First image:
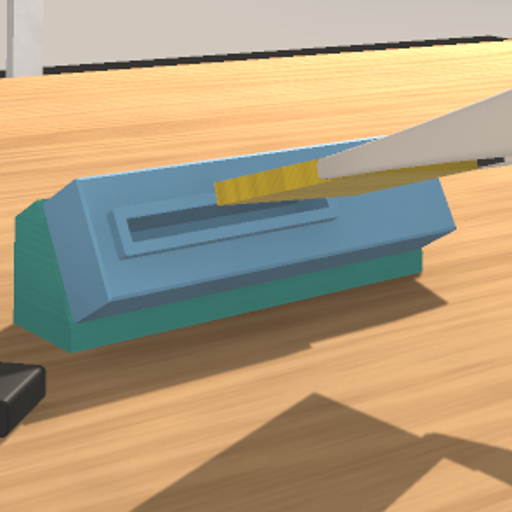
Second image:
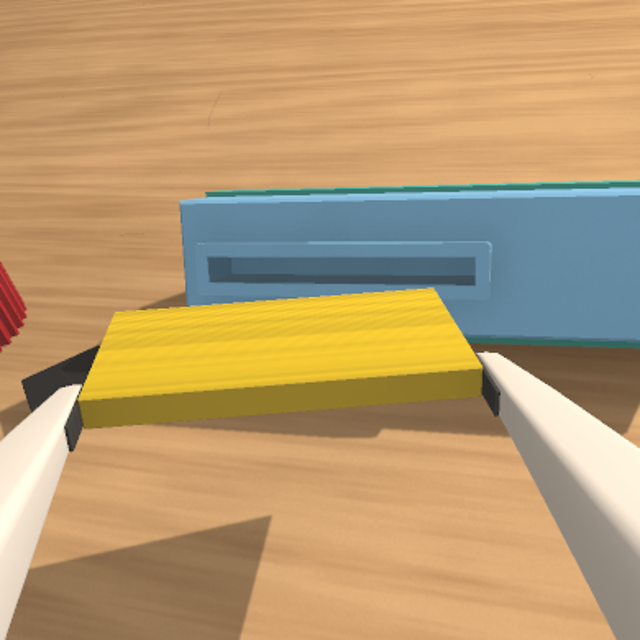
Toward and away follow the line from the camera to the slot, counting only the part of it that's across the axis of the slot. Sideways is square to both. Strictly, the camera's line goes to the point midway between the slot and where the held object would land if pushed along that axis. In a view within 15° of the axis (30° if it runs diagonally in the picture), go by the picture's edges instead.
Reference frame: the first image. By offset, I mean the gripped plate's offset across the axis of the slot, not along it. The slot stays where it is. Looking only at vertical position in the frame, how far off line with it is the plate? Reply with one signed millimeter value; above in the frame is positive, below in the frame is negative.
-2.9 mm

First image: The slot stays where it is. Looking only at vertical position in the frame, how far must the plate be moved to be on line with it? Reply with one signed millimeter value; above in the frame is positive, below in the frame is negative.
+2.9 mm

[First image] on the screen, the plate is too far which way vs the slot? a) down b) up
a

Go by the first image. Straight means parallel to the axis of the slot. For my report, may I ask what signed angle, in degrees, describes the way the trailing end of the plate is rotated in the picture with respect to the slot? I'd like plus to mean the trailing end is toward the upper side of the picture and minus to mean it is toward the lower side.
-16.8°

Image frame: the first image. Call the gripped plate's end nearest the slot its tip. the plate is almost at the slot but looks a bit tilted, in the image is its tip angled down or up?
its tip is angled up.

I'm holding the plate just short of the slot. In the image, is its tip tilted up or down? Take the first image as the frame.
Up

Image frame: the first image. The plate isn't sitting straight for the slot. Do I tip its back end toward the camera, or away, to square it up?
Toward

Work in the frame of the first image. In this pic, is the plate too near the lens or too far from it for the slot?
Too near
